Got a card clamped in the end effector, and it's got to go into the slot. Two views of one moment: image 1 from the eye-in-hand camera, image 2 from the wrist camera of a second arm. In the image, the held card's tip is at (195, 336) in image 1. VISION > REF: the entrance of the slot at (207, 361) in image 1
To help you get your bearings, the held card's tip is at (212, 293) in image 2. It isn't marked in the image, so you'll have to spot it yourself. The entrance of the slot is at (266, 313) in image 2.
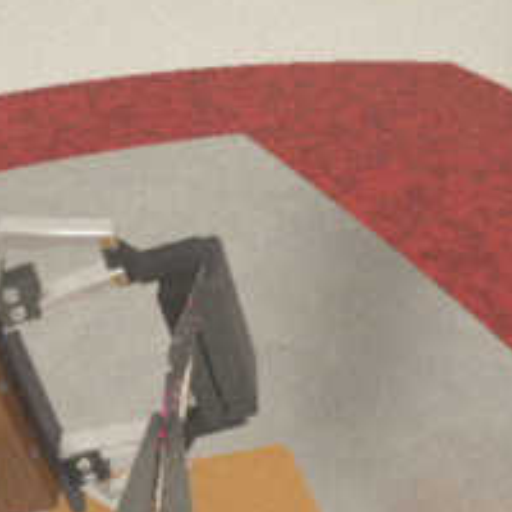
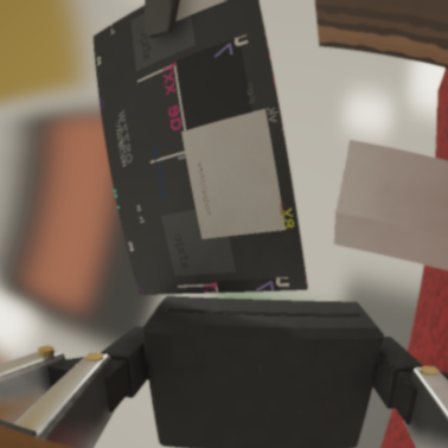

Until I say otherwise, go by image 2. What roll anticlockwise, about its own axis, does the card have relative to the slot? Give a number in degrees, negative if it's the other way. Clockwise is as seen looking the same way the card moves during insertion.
-23
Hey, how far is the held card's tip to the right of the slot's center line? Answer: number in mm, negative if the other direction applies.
-15.3
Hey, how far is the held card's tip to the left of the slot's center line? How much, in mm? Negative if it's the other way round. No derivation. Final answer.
15.3
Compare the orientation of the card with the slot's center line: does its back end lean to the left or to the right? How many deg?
left, 12°
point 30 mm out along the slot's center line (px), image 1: (204, 408)
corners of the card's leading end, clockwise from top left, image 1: (202, 269), (205, 269), (189, 398), (187, 398)
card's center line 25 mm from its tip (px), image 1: (188, 360)
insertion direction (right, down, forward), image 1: [0.03, -0.60, 0.80]
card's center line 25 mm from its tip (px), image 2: (192, 202)
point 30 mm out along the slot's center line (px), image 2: (272, 204)
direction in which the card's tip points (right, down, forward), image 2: [0.16, 0.94, 0.29]
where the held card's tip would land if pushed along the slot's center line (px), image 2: (212, 311)
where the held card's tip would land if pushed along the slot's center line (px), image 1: (196, 328)
